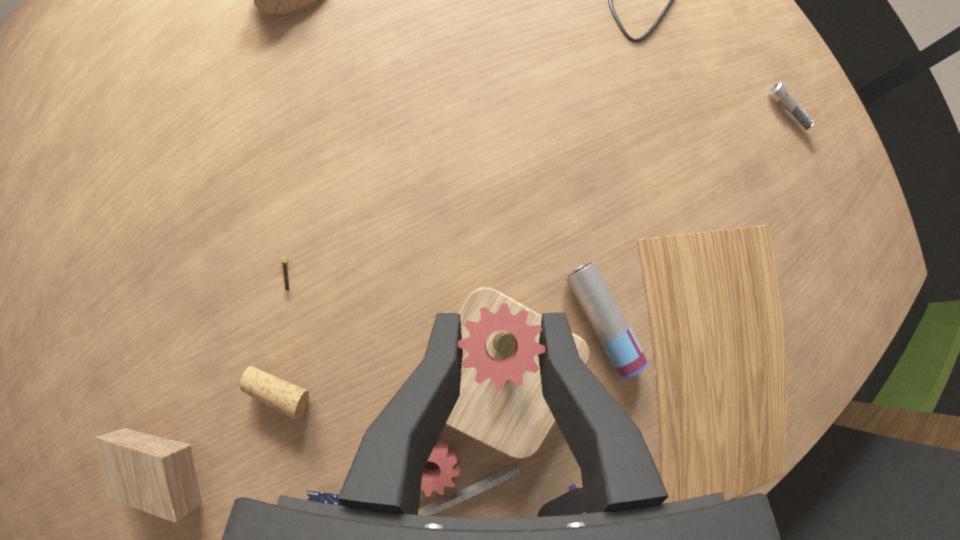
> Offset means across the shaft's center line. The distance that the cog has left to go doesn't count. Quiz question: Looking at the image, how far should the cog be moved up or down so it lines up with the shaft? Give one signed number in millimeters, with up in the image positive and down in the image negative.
-1.8 mm
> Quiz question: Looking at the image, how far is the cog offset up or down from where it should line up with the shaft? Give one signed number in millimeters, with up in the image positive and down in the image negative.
+1.8 mm
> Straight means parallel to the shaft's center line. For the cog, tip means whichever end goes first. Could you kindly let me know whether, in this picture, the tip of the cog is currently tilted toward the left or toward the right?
The tip is tilted toward the right.
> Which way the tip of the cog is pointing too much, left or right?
It points too much to the right.
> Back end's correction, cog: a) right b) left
a
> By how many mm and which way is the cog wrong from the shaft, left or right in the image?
5.2 mm left
